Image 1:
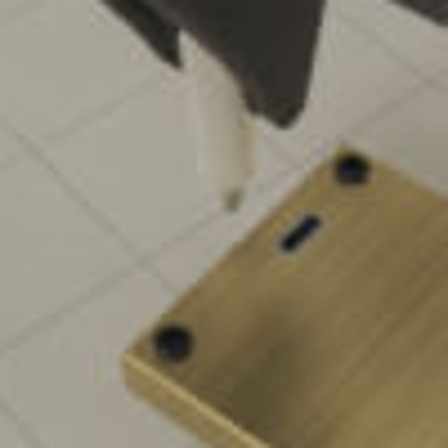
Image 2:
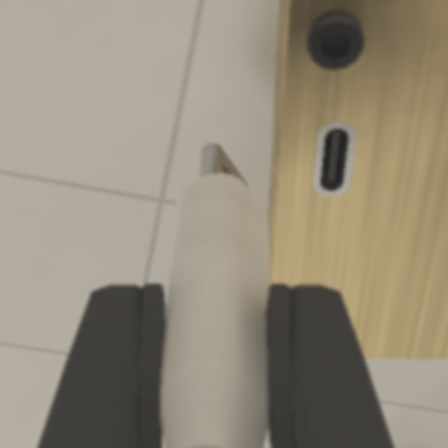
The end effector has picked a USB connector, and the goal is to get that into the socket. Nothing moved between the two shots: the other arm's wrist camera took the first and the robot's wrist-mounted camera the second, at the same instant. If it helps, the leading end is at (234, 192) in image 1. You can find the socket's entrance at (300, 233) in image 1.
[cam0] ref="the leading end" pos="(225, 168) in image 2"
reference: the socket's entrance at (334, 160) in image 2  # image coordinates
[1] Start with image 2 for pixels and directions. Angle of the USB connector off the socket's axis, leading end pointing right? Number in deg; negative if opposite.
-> 1.2

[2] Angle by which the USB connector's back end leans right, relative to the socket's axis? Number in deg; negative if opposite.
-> -1.2

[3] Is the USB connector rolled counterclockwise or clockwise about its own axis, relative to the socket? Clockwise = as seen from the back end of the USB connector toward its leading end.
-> Counterclockwise

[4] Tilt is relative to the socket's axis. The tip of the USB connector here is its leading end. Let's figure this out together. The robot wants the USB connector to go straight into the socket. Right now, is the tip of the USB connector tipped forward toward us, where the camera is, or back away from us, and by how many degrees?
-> Forward toward us, 4.7 degrees.

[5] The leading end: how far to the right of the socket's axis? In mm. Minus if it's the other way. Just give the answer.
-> -13

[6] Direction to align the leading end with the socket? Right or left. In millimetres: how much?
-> Right, 13 mm

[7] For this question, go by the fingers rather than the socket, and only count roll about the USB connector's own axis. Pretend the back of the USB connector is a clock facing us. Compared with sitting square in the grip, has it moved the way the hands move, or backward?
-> It has moved backward, 30.4°.

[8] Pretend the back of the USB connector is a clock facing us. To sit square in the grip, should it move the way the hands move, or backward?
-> It should move the way the hands move, 30.4°.
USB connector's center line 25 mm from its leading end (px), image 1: (219, 79)
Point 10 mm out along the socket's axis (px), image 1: (301, 189)
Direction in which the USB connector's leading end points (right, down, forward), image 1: [0.06, 0.56, 0.83]
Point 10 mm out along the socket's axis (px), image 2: (340, 214)
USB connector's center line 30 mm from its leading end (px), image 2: (216, 374)
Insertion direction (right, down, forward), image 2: [0.02, -0.73, 0.68]
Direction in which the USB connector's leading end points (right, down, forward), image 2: [0.03, -0.79, 0.62]
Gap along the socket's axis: 1 mm
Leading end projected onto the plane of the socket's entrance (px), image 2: (225, 162)
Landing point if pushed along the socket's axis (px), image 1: (234, 197)

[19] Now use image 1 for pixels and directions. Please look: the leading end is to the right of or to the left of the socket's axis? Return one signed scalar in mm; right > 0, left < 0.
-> -10
